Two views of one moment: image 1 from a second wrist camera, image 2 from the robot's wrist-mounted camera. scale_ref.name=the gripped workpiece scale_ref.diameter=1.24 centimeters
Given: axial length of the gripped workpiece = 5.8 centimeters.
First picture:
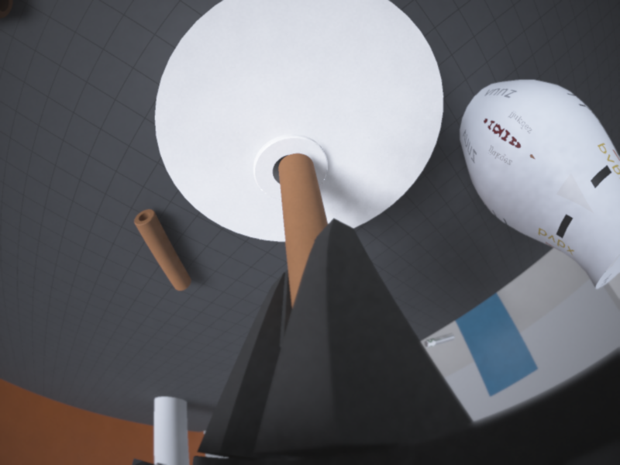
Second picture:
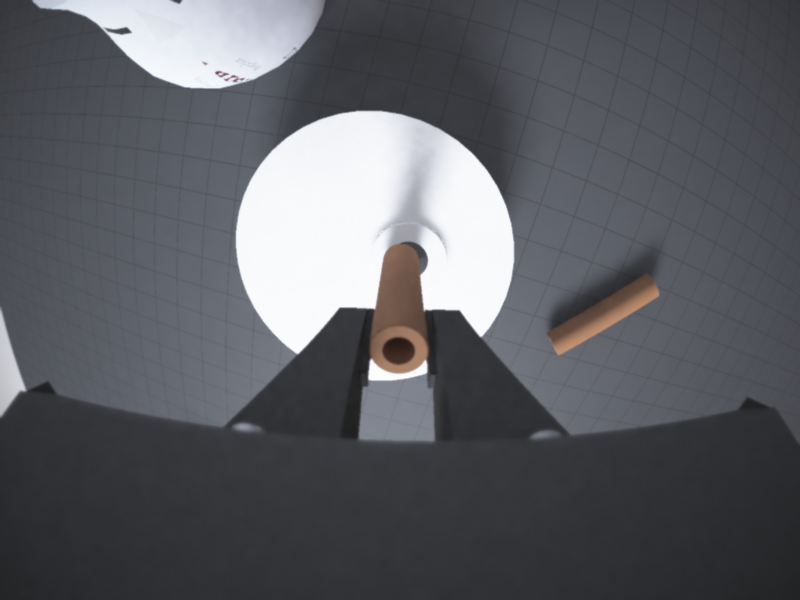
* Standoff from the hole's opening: 1.8 mm
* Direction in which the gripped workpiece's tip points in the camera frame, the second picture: [0.01, -0.42, 0.91]
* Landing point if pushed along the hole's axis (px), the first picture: (295, 165)
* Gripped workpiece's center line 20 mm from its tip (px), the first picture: (302, 206)
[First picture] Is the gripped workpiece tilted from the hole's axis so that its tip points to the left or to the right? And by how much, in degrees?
Right, 4°
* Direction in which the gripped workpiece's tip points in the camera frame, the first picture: [-0.13, -0.74, 0.66]
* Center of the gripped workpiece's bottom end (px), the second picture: (400, 261)
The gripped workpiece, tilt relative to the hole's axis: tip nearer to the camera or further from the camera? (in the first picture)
Nearer
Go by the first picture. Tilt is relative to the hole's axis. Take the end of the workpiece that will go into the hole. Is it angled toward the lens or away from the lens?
Toward the lens
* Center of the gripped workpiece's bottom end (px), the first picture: (296, 168)
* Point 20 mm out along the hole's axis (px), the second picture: (403, 281)
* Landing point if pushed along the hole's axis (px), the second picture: (401, 259)
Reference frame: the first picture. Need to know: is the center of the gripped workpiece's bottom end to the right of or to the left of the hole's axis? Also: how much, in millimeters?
Right, 1.9 mm
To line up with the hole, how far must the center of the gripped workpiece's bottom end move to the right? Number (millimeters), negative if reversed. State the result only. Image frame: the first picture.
-1.9
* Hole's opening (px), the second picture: (408, 260)
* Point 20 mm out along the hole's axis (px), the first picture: (300, 205)
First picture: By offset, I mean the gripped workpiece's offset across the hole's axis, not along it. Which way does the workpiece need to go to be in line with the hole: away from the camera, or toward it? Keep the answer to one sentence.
It needs to go away from the camera.
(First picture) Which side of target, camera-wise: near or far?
Near.
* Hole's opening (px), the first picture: (291, 170)
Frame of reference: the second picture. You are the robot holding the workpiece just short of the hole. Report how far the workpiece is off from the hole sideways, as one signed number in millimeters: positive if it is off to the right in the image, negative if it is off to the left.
-2.6 mm
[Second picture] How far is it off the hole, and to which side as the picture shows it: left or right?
2.6 mm to the left
